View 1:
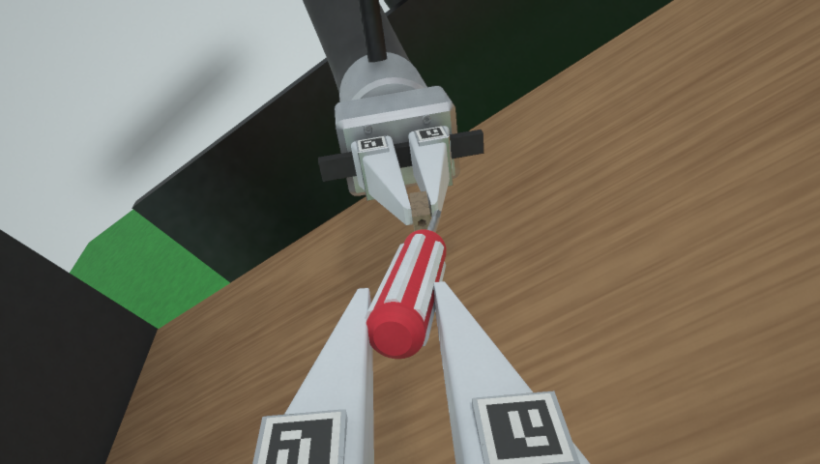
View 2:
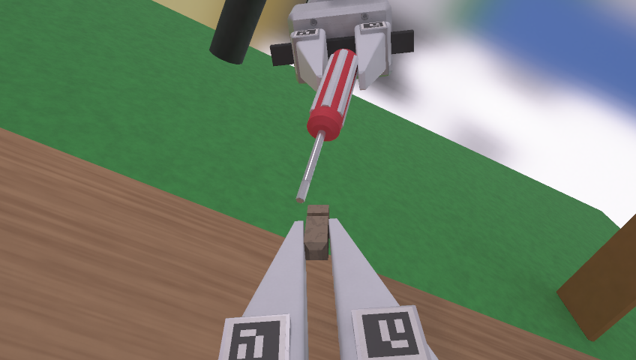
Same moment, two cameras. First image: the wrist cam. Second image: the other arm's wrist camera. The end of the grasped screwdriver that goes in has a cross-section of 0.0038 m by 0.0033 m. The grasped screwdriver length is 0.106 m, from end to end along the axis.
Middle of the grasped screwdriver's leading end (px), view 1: (437, 213)
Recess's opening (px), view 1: (422, 223)
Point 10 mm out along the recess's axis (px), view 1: (423, 235)
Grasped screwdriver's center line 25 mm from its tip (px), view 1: (431, 232)
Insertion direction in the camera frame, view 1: [-0.06, -0.53, 0.84]
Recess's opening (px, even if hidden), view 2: (319, 212)
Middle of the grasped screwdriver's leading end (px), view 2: (299, 200)
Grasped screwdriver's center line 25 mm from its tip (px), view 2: (313, 157)
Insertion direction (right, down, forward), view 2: [-0.05, 0.56, -0.83]
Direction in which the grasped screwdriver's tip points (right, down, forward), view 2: [-0.22, 0.73, -0.64]
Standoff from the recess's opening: 2 mm
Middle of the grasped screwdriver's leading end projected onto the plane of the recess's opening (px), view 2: (299, 203)
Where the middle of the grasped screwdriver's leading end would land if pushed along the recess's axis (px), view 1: (437, 211)
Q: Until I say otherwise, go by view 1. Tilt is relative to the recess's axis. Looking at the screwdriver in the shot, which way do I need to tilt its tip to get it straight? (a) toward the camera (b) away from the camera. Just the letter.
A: a
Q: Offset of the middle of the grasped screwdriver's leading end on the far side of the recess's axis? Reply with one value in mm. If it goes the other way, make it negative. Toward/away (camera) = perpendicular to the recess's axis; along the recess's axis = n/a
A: -5
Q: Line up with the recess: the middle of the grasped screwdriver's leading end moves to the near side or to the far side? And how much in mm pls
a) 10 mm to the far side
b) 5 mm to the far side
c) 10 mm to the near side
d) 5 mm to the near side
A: b
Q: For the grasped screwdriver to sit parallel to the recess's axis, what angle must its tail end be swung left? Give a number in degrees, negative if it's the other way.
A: -10
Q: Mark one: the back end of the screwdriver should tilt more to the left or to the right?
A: right
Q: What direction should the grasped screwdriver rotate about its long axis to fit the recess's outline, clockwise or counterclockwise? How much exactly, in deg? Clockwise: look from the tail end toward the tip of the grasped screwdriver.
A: Can't tell exactly from this view: probably between 12° clockwise and 21° counterclockwise. A closer look or another angle would help.
